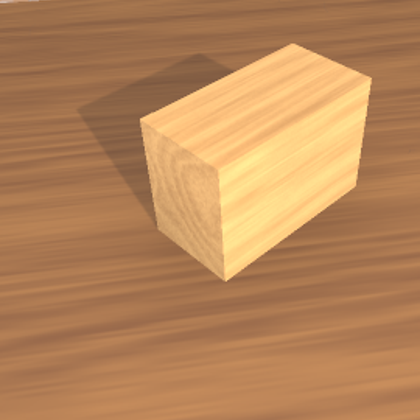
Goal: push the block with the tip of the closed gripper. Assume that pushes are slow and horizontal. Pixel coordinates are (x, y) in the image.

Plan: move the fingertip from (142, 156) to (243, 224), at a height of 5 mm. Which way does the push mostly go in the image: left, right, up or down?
right

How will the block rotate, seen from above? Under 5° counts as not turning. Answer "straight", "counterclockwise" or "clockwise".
counterclockwise
